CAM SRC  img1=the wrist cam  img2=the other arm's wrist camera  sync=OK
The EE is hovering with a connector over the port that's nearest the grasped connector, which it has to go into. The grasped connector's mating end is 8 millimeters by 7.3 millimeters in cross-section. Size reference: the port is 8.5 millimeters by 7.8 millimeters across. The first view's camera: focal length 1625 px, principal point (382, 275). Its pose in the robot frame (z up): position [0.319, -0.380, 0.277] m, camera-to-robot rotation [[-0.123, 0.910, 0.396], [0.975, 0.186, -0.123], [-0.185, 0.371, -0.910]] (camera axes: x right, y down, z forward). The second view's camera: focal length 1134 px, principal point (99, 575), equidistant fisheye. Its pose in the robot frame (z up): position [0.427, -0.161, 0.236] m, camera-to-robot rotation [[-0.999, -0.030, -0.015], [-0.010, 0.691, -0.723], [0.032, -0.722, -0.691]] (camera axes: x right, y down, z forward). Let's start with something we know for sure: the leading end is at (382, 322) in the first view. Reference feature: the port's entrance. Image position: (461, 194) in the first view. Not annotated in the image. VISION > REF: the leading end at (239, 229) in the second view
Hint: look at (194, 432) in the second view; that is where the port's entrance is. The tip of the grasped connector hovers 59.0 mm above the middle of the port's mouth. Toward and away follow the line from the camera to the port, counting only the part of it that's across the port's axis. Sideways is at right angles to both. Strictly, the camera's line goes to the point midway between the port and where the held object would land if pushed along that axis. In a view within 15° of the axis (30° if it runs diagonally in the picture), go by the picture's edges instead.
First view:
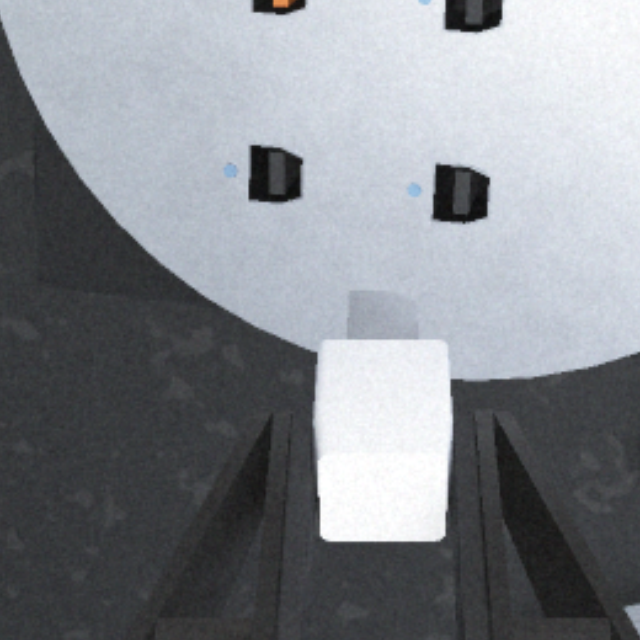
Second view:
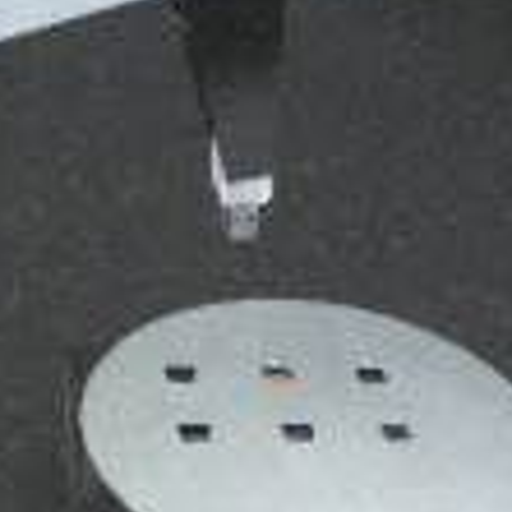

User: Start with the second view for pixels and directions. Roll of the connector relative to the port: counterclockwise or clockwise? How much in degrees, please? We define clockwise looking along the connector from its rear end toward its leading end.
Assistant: Counterclockwise, 2°
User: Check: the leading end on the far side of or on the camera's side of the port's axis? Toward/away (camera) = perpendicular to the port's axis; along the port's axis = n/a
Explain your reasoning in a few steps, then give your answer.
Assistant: The second view: leading end at (239, 229), port at (194, 432)
The first view: leading end at (382, 322), port at (461, 194)
Let g be the gap along the axis, d the offset away from the second view's camera, and s the offset to the right in the second view
s ≈ 5.6 mm
In the second view it looks 48.6 mm out along the axis: 0.81 g + 0.59 d - 0.01 s = 48.6
In the first view it looks -2.3 mm across the axis (right is positive): -0.99 d - 0.11 s = -2.3
Solving: g = 58.8 mm, d = 1.7 mm
So: Far side
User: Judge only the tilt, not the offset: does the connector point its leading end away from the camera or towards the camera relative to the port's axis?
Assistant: Away
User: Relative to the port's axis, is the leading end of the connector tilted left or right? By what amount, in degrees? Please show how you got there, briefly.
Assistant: Leading end at (239, 229)
10 mm back along its center line: (239, 195)
If it were straight, that would be at (243, 191)
The difference has a component of 3.0 px left
At about 4.39 px/mm, that's 3.0 / 4.39 = 0.7 mm
Its rear end leans asin(0.7 / 10) = 4° that way, so its leading end points right
So: Right, 4°
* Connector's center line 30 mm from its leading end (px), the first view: (382, 488)
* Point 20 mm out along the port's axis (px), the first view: (439, 244)
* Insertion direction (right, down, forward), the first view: [0.19, -0.37, 0.91]
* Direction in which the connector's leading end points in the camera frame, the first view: [0.00, -0.48, 0.87]
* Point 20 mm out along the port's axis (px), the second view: (201, 369)
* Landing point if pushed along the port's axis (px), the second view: (216, 431)
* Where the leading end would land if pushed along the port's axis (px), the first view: (460, 156)
